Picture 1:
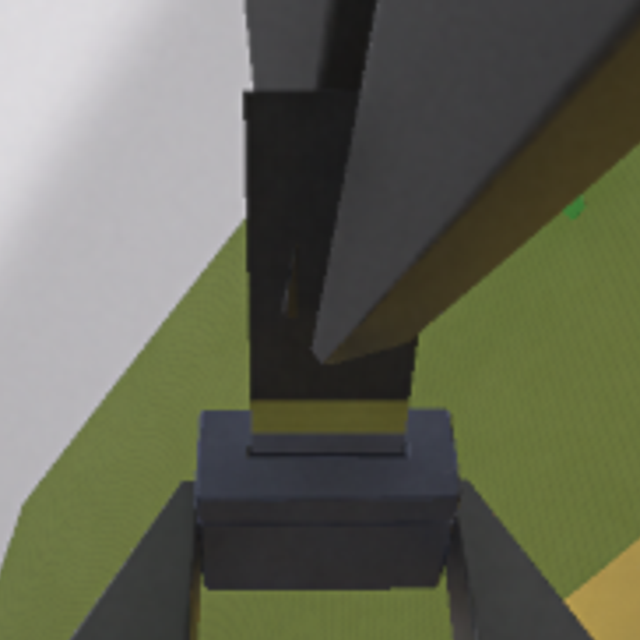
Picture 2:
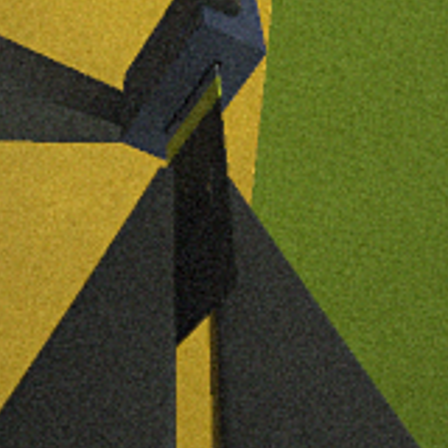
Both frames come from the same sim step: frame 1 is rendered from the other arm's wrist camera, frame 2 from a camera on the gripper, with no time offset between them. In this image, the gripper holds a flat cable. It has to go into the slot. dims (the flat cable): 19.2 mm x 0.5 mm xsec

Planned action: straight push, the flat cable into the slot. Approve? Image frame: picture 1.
Yes. It's lined up and straight, so guide it straight in.

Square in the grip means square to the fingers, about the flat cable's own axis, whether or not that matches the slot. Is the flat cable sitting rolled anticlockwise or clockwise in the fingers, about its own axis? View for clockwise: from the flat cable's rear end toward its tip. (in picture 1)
clockwise
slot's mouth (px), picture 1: (327, 451)
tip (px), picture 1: (327, 451)
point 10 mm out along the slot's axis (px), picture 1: (330, 401)
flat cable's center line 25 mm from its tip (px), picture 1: (335, 311)
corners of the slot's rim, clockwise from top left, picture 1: (247, 446), (406, 445), (407, 456), (247, 457)
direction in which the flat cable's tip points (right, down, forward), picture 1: [0.00, 0.74, 0.68]
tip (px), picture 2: (191, 99)
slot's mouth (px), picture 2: (191, 99)
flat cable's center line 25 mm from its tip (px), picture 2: (195, 188)
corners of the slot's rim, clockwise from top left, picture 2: (214, 59), (222, 63), (169, 136), (161, 133)
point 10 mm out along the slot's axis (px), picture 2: (192, 132)
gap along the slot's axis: 0.0002 m
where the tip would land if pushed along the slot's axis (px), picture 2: (191, 99)
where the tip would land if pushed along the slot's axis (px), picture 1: (327, 451)
